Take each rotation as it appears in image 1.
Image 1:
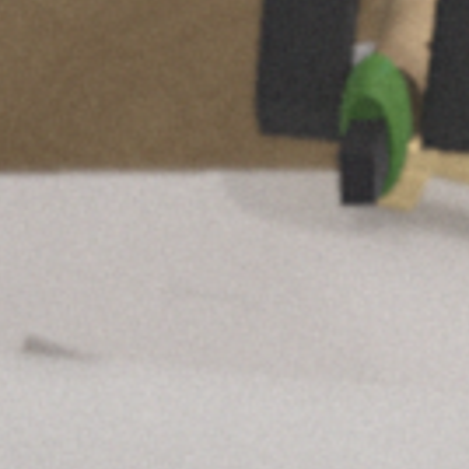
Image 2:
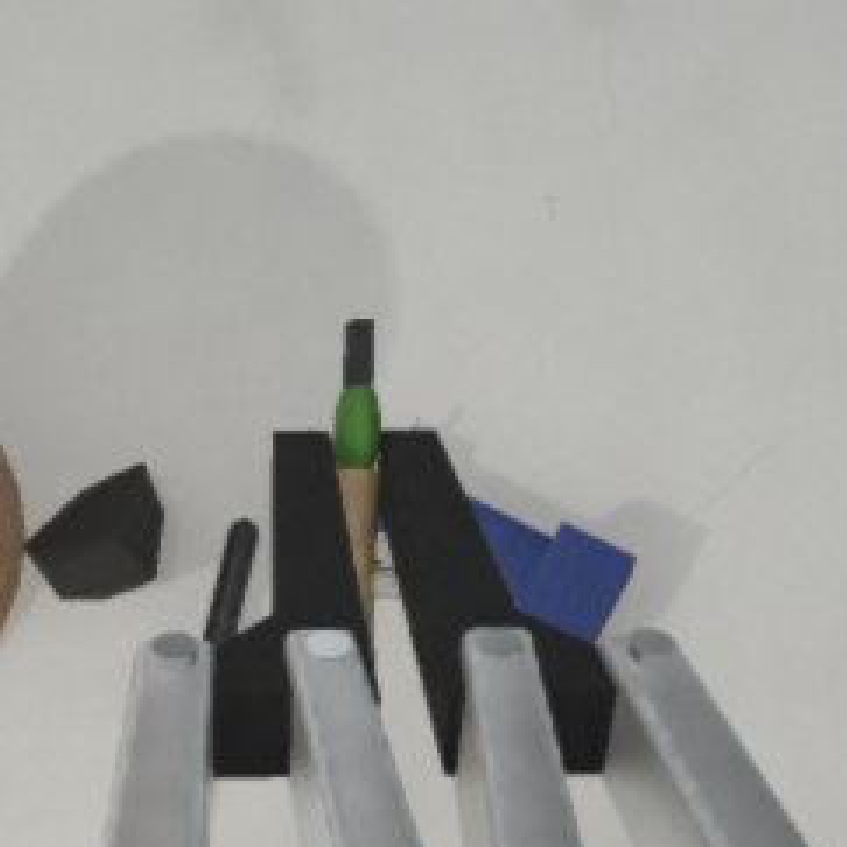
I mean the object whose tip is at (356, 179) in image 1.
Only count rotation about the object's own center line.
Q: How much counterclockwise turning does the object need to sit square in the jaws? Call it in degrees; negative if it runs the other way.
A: -9
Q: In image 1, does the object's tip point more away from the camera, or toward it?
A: toward
